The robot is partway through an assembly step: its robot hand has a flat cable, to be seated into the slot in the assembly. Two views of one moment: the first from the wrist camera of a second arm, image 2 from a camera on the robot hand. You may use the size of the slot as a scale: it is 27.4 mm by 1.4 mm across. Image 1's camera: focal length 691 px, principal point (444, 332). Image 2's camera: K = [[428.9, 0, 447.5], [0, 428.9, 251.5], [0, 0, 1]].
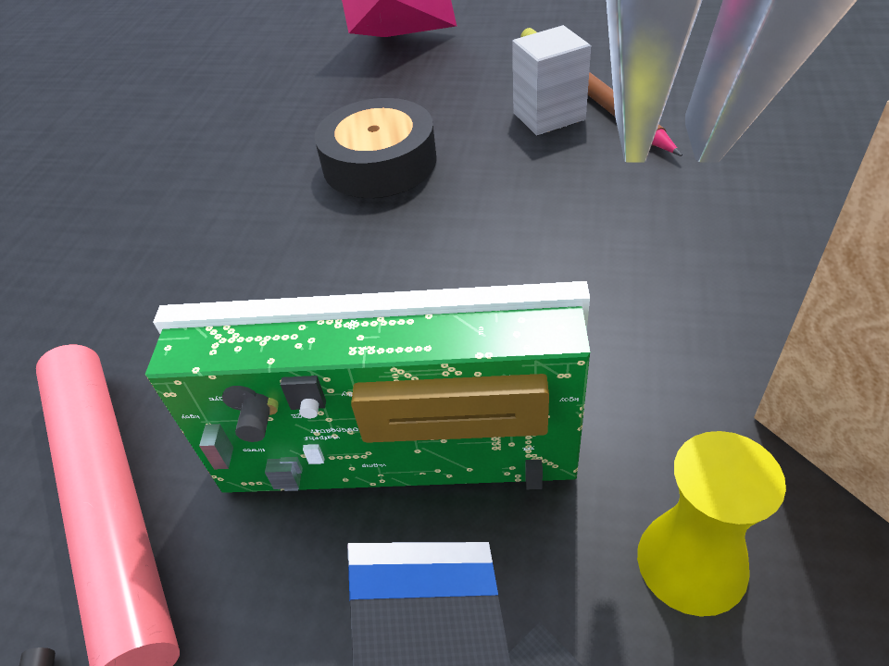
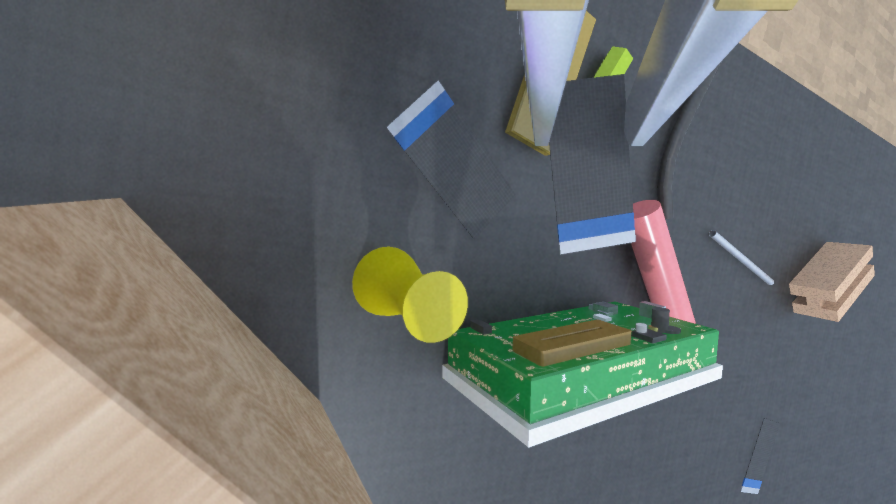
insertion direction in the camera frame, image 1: [0.01, -0.74, 0.67]
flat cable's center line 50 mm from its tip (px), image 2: (585, 93)
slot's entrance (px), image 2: (573, 333)
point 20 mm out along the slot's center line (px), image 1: (451, 502)
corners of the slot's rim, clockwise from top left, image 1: (388, 419), (514, 414), (515, 417), (389, 423)
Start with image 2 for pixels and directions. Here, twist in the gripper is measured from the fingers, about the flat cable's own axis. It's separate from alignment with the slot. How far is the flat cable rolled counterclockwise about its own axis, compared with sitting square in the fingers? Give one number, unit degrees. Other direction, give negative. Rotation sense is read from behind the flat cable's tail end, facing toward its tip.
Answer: 7.8
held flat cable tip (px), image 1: (420, 543)
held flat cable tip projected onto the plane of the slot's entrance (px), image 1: (424, 408)
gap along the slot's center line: 30.4 mm
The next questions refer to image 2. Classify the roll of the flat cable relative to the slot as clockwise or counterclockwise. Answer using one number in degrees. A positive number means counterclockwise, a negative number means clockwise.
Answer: -20.9
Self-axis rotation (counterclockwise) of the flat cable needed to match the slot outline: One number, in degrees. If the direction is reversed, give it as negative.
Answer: 20.9
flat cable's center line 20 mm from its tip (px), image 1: (433, 658)
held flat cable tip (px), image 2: (598, 247)
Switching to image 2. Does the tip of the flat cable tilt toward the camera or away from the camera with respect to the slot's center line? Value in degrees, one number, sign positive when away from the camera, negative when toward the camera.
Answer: 4.1
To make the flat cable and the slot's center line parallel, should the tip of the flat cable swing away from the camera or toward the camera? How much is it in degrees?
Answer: toward, 4.1°
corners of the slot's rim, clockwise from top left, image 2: (541, 339), (599, 327), (602, 328), (544, 340)
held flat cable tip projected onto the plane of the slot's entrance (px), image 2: (593, 334)
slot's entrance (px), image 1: (451, 418)
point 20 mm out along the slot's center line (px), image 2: (575, 277)
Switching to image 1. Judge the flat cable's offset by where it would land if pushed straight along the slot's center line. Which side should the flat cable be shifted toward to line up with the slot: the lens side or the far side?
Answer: the far side
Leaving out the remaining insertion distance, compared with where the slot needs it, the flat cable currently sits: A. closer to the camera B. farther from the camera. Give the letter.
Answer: A
